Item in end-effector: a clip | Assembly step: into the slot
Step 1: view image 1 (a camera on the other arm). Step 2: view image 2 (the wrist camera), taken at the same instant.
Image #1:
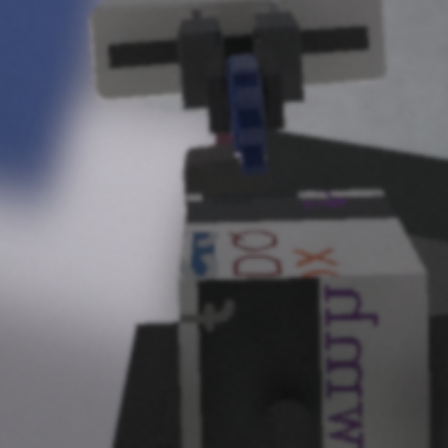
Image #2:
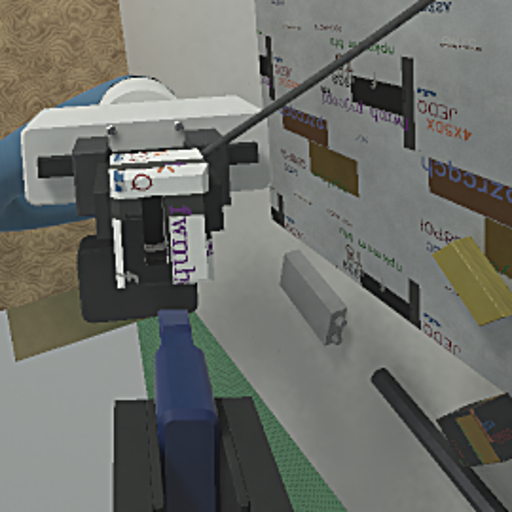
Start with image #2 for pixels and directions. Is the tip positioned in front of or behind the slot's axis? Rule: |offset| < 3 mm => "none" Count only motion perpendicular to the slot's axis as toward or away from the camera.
behind
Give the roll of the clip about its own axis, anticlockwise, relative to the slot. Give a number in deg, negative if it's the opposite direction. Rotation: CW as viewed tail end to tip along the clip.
-3
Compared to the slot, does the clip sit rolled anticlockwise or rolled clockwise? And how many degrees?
3° clockwise
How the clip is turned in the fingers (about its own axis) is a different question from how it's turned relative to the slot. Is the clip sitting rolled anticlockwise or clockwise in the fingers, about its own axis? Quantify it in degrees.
0°
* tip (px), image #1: (252, 137)
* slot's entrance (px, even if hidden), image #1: (270, 298)
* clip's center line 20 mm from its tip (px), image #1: (247, 110)
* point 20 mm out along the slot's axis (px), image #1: (262, 233)
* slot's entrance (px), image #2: (155, 230)
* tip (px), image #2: (173, 353)
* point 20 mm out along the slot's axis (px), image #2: (160, 257)
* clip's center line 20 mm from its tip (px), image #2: (181, 423)
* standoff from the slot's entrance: 55 mm
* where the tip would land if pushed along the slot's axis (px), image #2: (156, 247)
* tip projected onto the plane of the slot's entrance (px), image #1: (269, 266)
